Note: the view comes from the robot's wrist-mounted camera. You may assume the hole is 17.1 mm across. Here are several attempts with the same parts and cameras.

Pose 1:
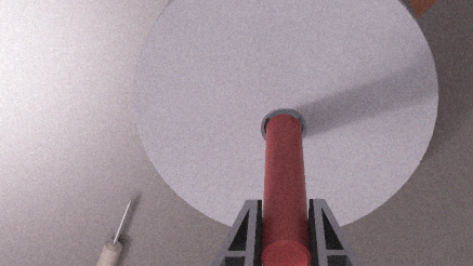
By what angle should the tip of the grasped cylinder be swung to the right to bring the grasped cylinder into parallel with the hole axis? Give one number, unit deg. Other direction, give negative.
0
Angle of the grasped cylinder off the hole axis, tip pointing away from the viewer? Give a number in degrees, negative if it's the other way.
0
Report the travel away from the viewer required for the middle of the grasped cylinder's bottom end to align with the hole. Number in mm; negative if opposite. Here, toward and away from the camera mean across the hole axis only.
0
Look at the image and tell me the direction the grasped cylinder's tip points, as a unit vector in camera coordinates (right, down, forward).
[-0.02, -0.59, 0.81]

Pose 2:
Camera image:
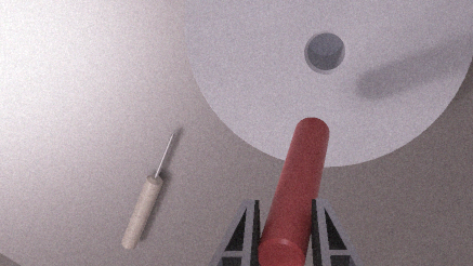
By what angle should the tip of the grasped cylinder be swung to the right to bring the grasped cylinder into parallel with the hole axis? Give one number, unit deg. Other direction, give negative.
-7
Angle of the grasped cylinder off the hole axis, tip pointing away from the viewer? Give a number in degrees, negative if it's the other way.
1
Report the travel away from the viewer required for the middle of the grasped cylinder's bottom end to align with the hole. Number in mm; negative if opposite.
-25
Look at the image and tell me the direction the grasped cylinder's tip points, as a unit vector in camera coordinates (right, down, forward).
[0.14, -0.57, 0.81]

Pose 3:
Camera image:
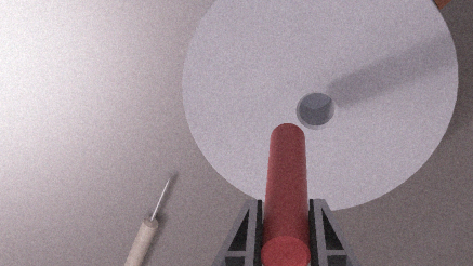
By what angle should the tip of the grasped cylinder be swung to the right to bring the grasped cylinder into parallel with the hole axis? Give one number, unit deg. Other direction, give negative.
-1
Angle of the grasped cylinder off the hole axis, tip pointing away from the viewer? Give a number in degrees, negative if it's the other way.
4
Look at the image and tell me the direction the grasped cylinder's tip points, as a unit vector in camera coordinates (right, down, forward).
[0.00, -0.54, 0.84]
